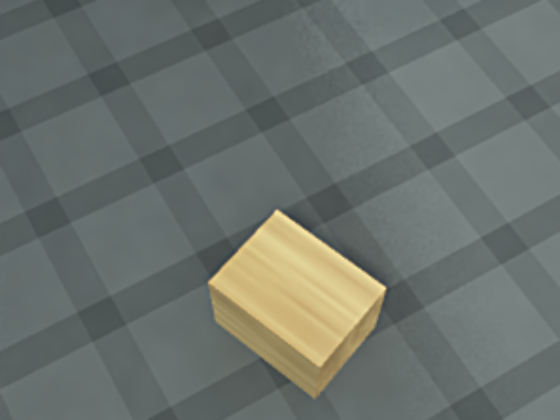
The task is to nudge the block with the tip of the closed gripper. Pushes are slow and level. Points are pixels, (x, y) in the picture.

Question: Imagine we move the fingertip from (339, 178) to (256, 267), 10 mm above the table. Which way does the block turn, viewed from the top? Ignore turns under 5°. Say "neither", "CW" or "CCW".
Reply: CCW
